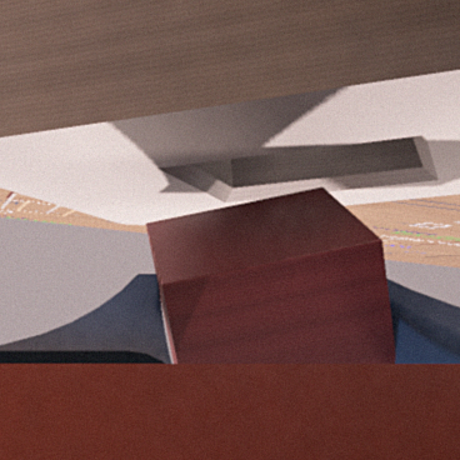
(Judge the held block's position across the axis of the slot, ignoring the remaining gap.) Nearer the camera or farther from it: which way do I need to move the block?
Farther from it.

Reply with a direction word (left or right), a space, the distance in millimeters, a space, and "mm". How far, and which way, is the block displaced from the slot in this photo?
left 8.6 mm

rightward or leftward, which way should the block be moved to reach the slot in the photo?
rightward

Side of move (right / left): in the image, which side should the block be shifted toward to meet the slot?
Right

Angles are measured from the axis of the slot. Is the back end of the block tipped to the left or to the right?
right

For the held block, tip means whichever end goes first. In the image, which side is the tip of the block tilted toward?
Left

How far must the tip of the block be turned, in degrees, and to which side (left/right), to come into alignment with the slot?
4 degrees, right

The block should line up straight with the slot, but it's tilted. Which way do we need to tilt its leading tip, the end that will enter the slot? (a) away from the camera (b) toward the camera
a
